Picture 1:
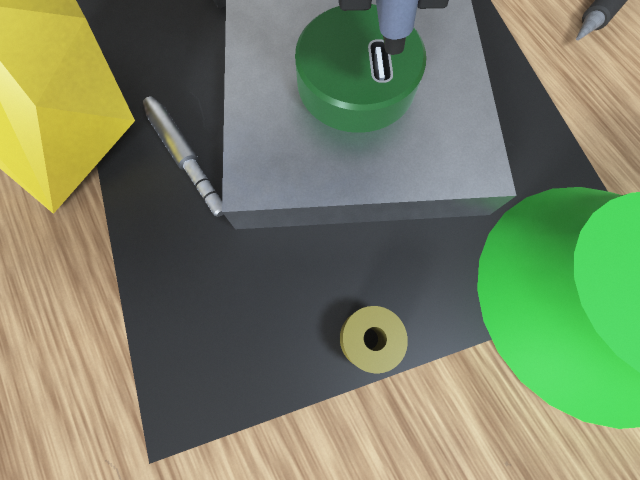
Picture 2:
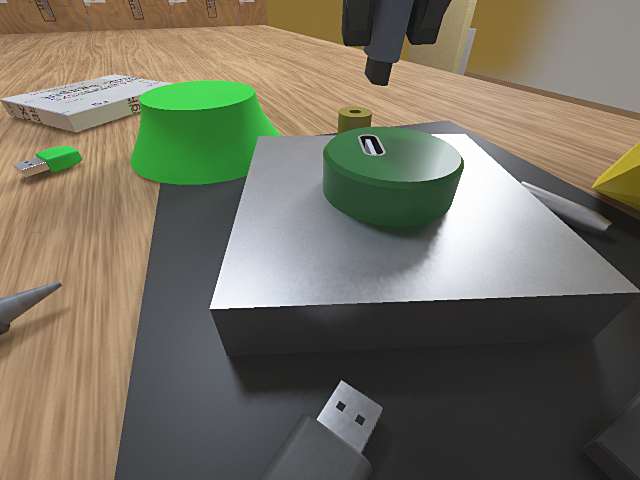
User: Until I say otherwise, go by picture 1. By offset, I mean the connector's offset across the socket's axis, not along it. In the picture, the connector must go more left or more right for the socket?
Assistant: More left

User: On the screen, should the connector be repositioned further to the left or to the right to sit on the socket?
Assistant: It should be repositioned further to the left.

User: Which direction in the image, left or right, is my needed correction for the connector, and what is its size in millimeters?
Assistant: Left, 1.7 mm

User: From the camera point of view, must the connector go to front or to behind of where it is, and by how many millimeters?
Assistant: To behind, 7.7 mm

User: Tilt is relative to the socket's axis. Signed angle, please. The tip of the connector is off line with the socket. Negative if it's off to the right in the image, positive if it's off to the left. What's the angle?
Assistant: -6°

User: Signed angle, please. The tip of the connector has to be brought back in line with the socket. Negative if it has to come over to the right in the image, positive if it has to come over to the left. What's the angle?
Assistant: 6°
